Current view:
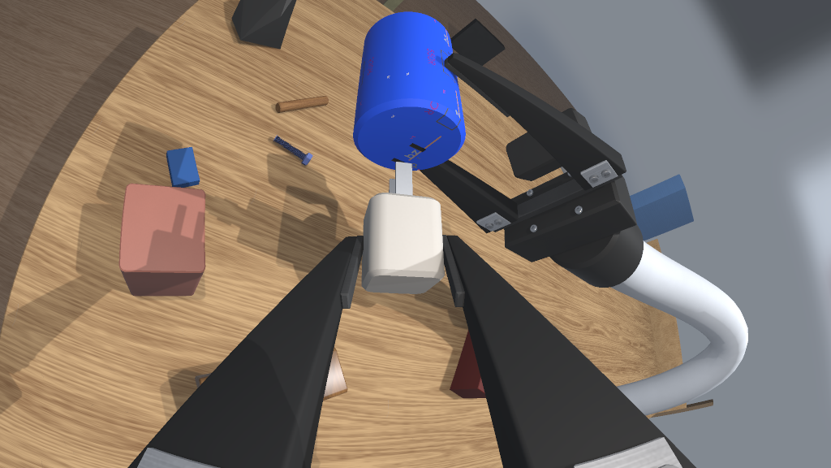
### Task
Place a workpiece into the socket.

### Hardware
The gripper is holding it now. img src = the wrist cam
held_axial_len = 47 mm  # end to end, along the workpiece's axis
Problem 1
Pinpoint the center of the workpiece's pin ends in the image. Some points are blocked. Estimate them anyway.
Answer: x=400, y=171

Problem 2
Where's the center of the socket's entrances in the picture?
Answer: x=408, y=154

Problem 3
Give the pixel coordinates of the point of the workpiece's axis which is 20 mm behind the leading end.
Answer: x=400, y=215

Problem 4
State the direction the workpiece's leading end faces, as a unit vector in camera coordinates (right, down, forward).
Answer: [-0.03, -0.92, 0.39]

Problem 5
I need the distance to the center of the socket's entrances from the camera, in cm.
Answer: 14.3 cm

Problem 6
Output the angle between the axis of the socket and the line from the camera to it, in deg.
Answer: 53.7

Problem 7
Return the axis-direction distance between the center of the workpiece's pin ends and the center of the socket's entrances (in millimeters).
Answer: 9.0

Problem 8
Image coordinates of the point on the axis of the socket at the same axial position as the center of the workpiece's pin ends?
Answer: x=408, y=172

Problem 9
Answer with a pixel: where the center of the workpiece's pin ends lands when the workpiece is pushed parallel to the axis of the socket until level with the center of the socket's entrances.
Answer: x=399, y=153

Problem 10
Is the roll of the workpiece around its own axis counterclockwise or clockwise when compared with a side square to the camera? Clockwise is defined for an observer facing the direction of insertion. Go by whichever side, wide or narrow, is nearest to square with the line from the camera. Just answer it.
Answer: clockwise

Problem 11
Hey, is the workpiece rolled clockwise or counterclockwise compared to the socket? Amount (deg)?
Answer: 23.5° counterclockwise

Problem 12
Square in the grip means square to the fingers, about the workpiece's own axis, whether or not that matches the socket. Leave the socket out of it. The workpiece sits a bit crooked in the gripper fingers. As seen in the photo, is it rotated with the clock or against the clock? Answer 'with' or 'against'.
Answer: with

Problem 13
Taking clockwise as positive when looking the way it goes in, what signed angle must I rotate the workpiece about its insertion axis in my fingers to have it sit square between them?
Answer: -13.2°
